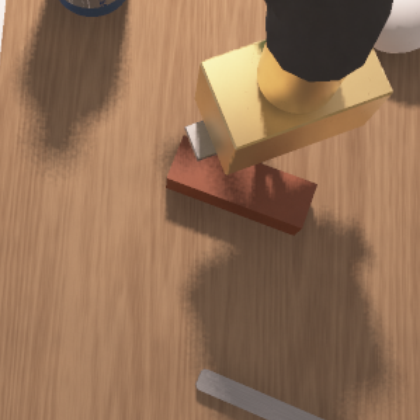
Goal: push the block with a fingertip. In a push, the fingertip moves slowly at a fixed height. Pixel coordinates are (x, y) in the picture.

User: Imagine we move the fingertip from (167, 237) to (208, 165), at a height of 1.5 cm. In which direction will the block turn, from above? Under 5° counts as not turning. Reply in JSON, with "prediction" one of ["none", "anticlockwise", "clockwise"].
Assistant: {"prediction": "clockwise"}
